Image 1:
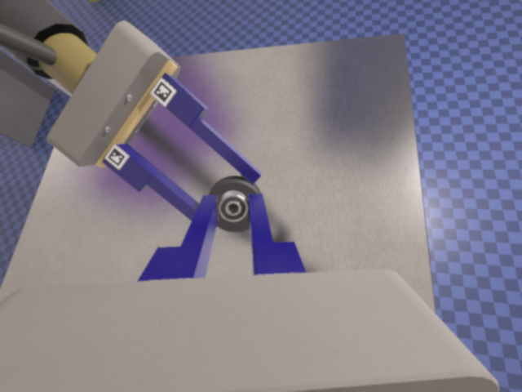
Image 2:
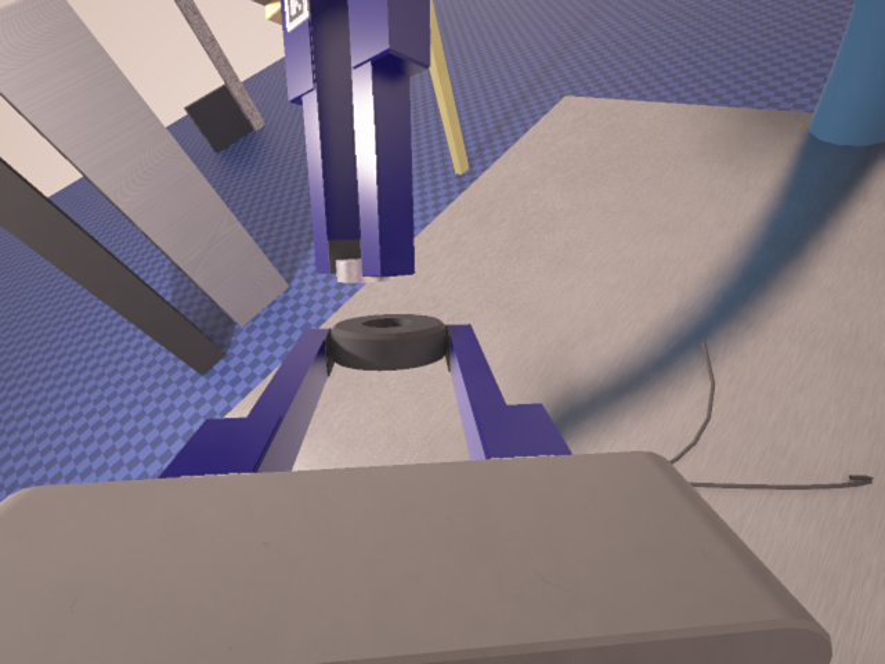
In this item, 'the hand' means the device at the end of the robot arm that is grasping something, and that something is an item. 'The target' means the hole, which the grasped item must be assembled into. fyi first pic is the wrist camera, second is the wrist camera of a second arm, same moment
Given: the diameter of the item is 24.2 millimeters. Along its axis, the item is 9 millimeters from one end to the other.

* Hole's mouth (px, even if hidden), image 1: (235, 207)
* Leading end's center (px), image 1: (233, 204)
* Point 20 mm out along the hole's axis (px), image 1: (234, 216)
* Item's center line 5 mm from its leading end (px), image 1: (233, 206)
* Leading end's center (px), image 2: (364, 280)
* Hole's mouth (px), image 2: (387, 322)
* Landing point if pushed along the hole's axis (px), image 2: (367, 326)
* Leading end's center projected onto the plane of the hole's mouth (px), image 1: (234, 195)
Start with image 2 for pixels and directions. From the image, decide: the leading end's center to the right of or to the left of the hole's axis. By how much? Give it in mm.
10 mm left
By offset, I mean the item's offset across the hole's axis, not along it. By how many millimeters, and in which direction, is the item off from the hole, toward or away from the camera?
8 mm toward the camera
